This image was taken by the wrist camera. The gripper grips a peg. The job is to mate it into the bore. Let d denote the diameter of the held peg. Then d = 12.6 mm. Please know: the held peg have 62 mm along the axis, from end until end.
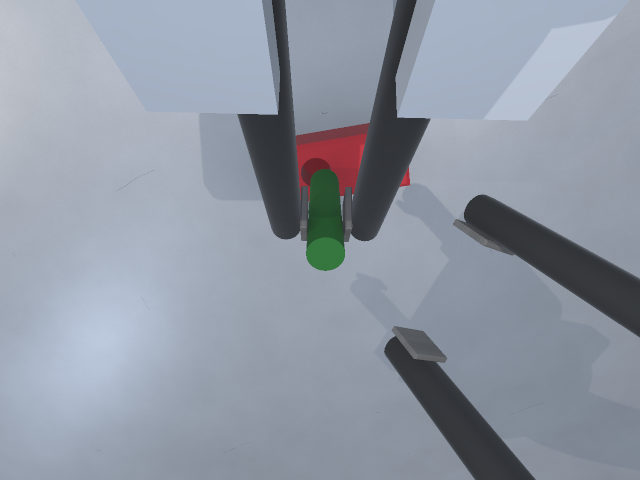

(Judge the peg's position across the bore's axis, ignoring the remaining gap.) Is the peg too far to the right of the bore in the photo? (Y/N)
Y

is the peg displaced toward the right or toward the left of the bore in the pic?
toward the right

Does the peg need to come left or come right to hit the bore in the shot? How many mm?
Left, 4 mm

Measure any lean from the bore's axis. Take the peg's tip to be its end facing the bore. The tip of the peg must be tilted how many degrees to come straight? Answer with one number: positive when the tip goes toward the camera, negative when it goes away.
-4°

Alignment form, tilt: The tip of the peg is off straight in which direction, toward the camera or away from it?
The tip is off straight by 4° toward the camera.

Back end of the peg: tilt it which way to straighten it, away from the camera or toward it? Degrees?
Toward the camera, 4°

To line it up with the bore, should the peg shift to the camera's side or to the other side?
the camera's side

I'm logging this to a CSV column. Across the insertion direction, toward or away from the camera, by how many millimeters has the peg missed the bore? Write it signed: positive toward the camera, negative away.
-4
